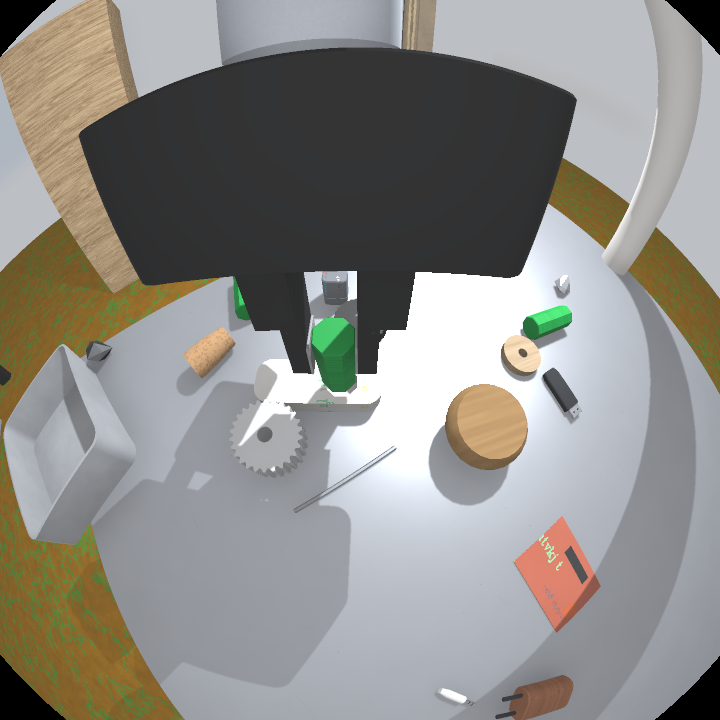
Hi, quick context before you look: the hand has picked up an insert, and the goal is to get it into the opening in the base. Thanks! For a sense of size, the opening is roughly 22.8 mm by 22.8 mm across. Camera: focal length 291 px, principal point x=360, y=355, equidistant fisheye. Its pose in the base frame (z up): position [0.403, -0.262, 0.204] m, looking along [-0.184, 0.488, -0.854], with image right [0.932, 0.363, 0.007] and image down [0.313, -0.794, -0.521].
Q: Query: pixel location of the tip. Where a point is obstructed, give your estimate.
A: x=339, y=376
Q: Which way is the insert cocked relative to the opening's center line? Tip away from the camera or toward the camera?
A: Away
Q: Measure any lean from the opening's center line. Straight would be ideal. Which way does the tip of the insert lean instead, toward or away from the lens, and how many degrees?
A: Away from the lens, 6.8°
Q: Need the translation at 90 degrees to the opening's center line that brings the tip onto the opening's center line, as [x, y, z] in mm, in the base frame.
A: [-0.5, 2.6, 0.0]
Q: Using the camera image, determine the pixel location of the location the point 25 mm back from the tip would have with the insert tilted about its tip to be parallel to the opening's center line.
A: x=336, y=357
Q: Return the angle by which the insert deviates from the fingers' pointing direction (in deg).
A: 12.5 degrees
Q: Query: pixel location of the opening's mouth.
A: x=341, y=381
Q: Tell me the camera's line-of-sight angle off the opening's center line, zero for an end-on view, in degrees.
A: 26.5 degrees
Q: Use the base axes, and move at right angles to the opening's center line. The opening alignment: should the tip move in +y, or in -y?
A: +y
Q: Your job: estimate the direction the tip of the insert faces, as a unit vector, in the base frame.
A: [-0.05, 0.11, -0.99]
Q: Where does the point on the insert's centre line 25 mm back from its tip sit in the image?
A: x=337, y=362
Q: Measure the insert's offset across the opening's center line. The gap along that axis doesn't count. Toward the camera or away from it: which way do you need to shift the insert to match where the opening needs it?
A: Away
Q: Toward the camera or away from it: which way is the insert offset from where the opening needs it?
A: Toward
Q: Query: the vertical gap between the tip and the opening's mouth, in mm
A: 12.9 mm
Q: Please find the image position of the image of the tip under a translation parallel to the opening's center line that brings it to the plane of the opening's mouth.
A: x=340, y=385
